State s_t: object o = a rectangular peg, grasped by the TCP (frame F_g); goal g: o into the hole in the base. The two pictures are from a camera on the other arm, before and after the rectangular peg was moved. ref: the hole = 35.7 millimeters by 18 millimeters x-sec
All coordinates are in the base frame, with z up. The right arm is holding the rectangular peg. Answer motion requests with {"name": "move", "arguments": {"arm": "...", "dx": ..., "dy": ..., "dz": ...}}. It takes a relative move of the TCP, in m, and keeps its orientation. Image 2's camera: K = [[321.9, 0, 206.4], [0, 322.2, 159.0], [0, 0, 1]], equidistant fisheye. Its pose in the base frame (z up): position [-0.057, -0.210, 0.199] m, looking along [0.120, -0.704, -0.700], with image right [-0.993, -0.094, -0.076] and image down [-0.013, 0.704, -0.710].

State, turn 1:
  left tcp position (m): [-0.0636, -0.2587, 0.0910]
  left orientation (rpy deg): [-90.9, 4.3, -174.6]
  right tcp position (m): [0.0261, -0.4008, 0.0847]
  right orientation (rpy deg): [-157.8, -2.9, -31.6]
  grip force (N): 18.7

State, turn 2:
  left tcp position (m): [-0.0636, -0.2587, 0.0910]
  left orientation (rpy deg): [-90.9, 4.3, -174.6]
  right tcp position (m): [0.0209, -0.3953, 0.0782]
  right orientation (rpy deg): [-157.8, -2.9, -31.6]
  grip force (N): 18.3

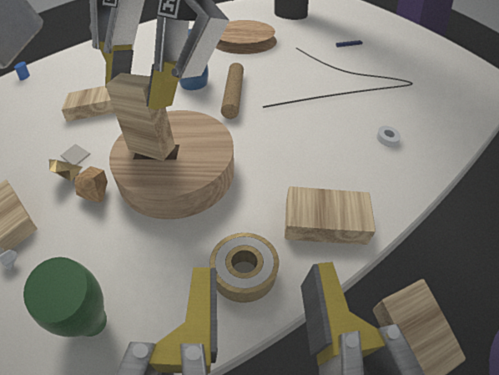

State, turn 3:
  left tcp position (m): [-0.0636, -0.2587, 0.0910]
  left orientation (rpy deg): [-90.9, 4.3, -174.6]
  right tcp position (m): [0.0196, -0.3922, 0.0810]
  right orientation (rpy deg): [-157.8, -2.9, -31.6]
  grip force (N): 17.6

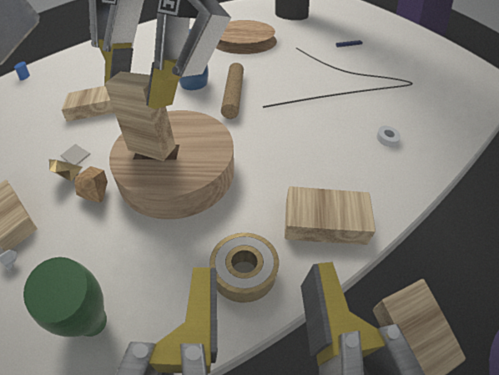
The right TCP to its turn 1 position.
{"name": "move", "arguments": {"arm": "right", "dx": 0.0065, "dy": -0.0086, "dz": 0.0037}}
